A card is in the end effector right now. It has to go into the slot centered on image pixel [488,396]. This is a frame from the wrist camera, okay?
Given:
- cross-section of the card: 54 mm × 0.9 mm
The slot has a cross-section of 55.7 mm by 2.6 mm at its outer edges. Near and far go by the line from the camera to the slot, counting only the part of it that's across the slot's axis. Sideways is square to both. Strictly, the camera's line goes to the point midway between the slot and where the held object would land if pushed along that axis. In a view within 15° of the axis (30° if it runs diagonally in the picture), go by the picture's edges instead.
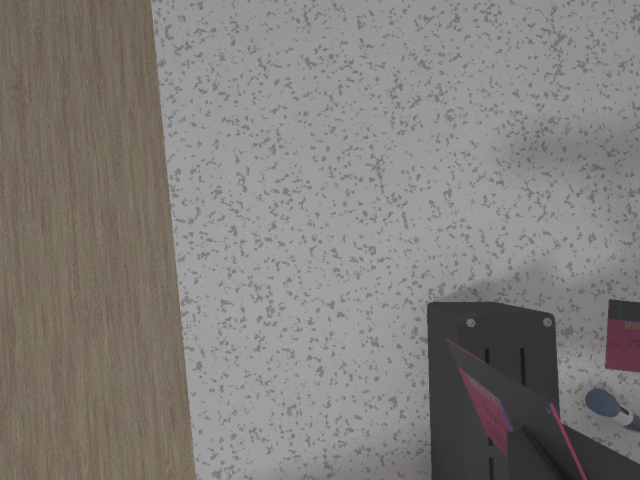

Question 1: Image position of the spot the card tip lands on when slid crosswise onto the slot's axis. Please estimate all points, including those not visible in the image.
(501, 406)
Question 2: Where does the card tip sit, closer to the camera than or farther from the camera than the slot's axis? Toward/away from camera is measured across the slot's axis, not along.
Closer
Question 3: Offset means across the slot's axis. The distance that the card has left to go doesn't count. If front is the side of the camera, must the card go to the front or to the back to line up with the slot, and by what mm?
To the back, 21.8 mm.
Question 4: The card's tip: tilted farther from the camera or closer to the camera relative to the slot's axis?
Farther
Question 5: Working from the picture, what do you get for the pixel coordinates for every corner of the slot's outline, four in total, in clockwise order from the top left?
(484, 348), (489, 348), (493, 445), (488, 446)
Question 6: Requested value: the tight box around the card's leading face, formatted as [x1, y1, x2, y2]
[446, 340, 487, 431]
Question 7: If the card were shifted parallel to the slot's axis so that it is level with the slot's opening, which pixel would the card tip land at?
(456, 377)
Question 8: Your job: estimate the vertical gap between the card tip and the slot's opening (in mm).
13.1
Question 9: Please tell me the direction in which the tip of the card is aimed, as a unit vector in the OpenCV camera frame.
[0.06, 0.07, 1.00]
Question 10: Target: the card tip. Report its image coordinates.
(466, 385)
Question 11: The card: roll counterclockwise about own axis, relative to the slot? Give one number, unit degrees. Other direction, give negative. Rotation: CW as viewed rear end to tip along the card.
+21
